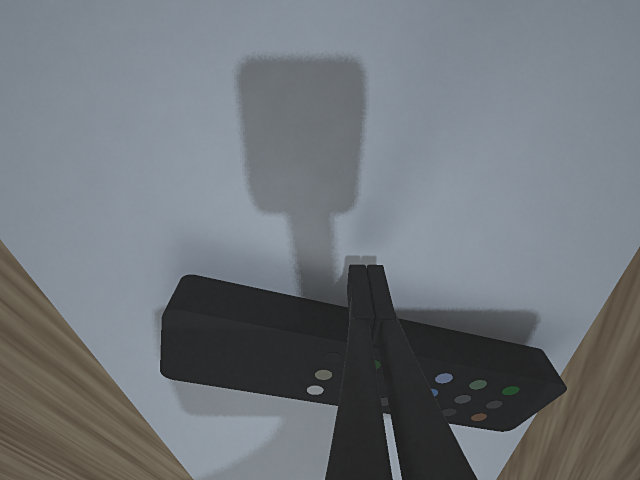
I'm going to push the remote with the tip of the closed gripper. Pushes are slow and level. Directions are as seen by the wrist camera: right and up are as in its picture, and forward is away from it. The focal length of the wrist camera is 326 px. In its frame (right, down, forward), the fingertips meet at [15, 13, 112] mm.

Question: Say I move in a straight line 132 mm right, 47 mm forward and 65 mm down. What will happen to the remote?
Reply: It slides along with almost no turn.

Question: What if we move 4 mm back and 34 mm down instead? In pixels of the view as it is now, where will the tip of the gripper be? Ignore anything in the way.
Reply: [366, 382]

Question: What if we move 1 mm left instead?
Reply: [361, 277]
